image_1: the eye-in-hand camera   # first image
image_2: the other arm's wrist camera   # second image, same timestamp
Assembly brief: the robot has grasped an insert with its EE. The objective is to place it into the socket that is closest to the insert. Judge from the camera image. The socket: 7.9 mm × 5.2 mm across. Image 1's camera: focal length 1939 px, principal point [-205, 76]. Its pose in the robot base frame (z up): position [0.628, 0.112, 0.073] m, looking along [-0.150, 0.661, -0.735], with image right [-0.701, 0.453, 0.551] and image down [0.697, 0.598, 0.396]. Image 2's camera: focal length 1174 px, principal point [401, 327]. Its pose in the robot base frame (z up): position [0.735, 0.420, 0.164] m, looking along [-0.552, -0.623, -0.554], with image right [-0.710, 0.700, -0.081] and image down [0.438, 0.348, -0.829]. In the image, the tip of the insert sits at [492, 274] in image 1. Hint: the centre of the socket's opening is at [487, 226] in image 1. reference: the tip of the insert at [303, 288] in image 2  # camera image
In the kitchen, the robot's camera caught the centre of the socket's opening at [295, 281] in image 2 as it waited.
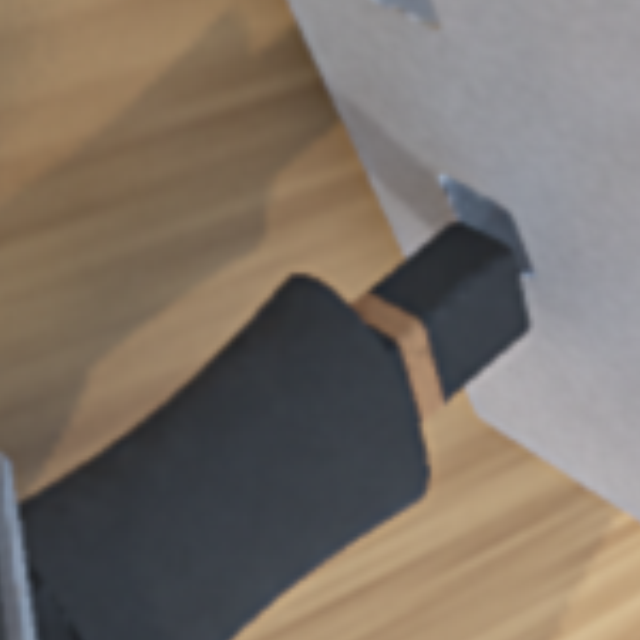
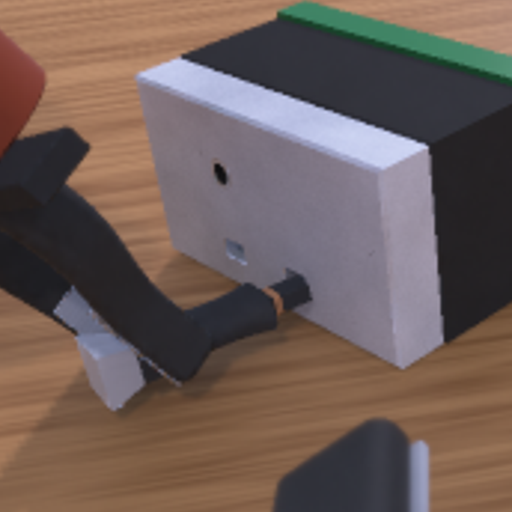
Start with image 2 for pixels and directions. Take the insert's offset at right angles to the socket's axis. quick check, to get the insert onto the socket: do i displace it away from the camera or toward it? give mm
away from the camera, 3 mm

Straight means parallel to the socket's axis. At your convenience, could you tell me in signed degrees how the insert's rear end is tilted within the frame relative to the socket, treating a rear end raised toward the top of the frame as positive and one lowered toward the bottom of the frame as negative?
+6°

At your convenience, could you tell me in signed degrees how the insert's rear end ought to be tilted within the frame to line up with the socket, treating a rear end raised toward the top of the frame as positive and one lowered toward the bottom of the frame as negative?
-6°

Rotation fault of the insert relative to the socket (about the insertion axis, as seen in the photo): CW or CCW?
CCW

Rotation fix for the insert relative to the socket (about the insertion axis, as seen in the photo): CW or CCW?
CW

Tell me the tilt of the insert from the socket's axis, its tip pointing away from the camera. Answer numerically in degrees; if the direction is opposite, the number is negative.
-10

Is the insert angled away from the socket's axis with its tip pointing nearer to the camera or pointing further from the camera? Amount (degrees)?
10° nearer

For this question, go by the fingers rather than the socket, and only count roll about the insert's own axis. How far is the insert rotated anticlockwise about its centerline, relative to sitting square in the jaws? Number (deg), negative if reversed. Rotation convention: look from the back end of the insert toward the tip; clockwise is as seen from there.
-14
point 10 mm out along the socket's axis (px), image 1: [379, 344]
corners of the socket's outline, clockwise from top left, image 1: [438, 171], [509, 210], [535, 281], [467, 242]
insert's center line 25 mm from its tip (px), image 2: [212, 325]
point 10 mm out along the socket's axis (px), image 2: [264, 298]
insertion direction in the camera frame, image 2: [0.71, -0.44, 0.55]
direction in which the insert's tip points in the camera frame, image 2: [0.84, -0.37, 0.40]
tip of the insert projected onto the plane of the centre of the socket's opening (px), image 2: [306, 286]
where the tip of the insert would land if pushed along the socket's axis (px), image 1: [502, 263]
